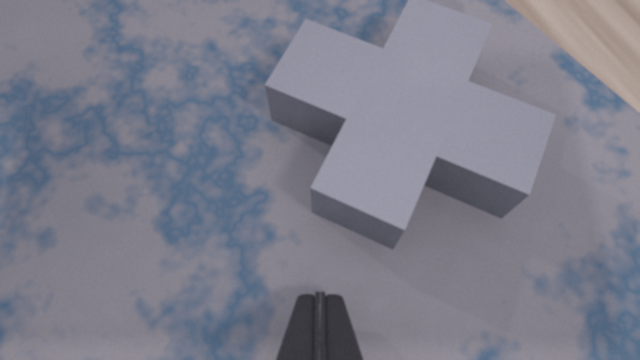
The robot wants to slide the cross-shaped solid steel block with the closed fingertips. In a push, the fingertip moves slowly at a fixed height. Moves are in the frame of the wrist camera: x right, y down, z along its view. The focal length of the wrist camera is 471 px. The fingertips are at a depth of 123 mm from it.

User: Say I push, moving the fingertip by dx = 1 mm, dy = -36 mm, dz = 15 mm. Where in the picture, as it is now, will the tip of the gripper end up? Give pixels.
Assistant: [322, 169]

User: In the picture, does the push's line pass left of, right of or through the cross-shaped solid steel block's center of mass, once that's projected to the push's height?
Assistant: Left of it

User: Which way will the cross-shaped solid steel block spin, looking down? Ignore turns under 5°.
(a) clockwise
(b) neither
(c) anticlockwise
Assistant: a

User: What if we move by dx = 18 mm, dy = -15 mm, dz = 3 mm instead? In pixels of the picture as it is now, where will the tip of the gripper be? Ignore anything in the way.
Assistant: [385, 246]

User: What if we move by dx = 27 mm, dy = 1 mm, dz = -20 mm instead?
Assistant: [445, 336]

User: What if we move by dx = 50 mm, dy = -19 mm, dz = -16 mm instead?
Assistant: [539, 239]

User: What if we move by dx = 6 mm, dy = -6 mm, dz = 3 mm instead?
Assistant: [343, 279]
